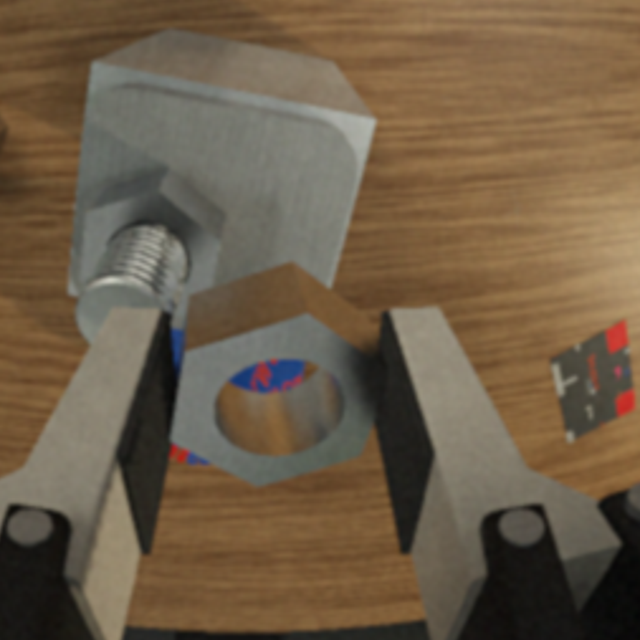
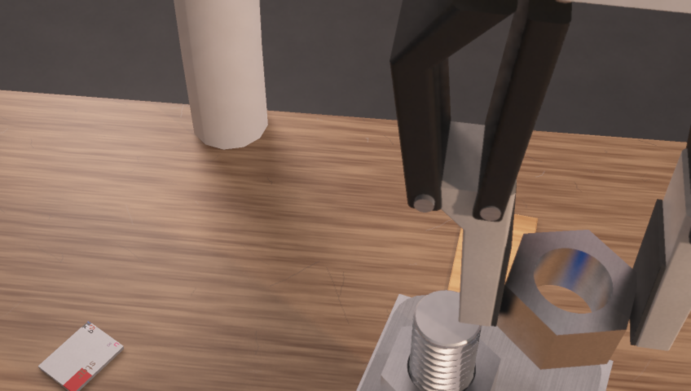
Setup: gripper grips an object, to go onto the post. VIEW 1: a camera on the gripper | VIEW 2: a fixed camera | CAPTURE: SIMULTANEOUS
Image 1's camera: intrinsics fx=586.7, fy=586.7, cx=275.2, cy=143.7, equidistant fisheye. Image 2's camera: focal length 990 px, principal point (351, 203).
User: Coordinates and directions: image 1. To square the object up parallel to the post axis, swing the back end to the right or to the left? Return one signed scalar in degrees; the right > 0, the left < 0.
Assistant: -5.6

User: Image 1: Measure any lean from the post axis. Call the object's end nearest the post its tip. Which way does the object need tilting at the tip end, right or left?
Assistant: Right
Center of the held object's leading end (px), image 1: (269, 349)
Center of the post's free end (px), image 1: (120, 322)
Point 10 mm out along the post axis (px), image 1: (108, 351)
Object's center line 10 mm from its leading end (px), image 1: (275, 383)
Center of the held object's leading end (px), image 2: (556, 316)
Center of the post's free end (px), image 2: (447, 316)
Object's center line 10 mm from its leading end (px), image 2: (566, 295)
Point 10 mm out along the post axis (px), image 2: (450, 295)
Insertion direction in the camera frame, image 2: [0.00, 0.66, 0.75]
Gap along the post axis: 7.3 mm
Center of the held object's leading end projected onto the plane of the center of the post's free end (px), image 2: (552, 331)
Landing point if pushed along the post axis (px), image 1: (270, 327)
